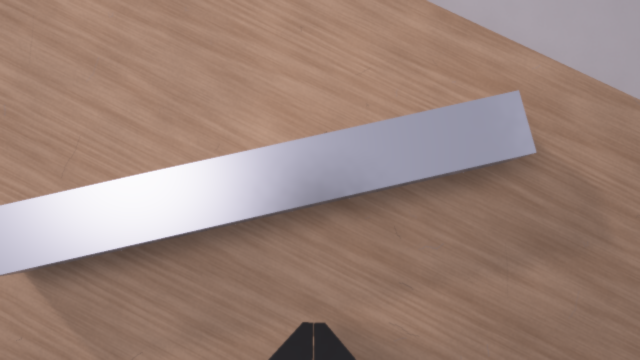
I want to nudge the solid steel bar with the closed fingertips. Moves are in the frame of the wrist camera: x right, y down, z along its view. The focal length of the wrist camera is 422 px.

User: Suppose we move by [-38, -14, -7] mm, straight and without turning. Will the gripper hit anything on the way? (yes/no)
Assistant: no
